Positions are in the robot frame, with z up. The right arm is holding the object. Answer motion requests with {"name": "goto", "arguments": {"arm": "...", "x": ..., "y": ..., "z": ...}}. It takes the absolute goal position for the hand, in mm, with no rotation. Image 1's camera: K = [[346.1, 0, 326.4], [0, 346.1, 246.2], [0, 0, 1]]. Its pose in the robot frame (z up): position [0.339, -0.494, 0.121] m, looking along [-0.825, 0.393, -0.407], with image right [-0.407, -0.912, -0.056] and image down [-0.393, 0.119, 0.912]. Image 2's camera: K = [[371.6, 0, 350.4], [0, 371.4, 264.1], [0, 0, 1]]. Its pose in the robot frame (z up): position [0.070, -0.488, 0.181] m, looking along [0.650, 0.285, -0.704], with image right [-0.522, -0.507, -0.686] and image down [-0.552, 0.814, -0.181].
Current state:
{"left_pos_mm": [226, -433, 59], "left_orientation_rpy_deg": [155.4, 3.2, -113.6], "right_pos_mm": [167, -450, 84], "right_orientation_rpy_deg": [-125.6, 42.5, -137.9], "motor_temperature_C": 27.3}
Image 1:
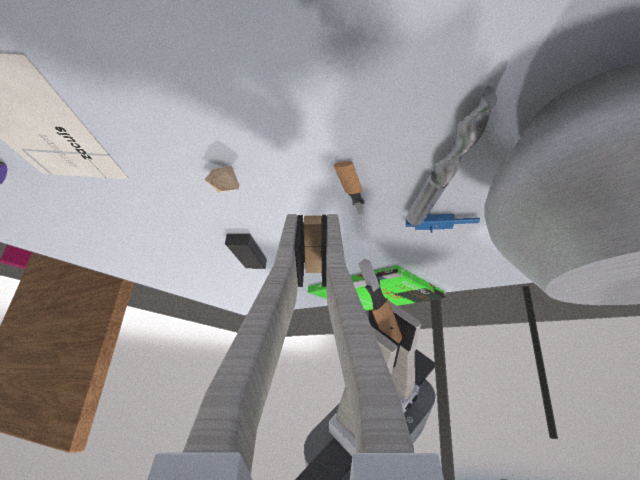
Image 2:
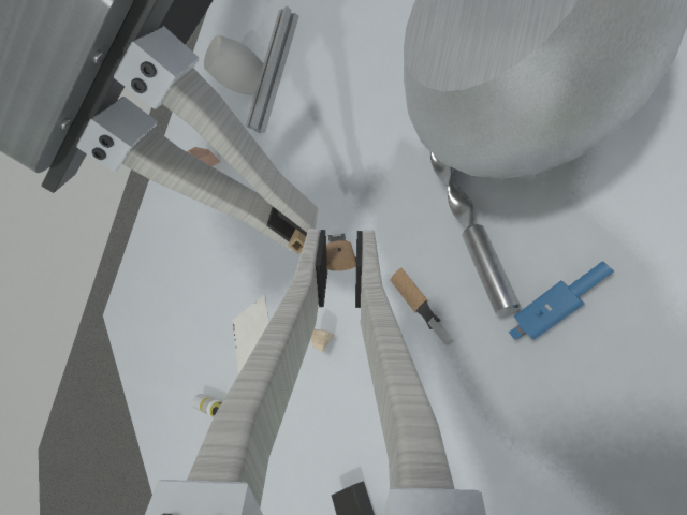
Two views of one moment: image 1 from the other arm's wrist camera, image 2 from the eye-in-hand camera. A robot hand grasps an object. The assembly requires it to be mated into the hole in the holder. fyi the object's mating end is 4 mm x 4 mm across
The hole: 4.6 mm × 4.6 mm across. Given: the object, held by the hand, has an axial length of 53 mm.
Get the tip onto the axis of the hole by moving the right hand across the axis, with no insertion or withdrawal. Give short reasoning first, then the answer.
Now at [167, -450, 84]
Move by [12, 19, 6]
x: 167 + 12 = 179
y: -450 + 19 = -431
z: 84 + 6 = 90
Answer: {"name": "goto", "arguments": {"arm": "right", "x": 179, "y": -431, "z": 90}}
